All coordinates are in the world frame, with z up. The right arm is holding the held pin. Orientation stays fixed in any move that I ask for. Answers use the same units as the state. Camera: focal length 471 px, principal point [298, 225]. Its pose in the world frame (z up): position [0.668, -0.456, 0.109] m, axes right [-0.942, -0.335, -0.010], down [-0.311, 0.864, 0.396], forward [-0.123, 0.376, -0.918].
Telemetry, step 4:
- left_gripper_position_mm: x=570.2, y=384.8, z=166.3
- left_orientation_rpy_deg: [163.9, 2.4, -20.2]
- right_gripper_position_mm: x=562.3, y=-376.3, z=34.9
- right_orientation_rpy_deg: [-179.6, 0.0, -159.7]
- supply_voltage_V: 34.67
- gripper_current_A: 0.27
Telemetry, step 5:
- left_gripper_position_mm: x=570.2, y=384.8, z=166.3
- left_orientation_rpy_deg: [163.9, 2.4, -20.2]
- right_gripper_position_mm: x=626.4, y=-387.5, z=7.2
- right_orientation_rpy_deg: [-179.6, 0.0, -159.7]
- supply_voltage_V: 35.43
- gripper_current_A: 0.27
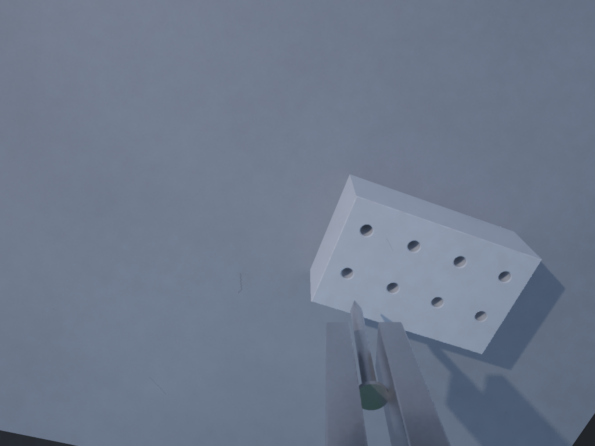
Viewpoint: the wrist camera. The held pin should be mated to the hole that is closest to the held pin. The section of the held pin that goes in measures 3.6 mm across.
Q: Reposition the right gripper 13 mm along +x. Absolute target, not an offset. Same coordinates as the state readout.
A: x=639.4, y=-387.5, z=7.2
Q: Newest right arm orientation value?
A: [-179.6, 0.0, -159.7]
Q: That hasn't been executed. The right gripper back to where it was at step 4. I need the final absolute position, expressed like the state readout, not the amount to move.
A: x=562.3, y=-376.3, z=34.9
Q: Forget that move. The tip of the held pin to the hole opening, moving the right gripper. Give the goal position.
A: x=629.0, y=-390.4, z=-3.6
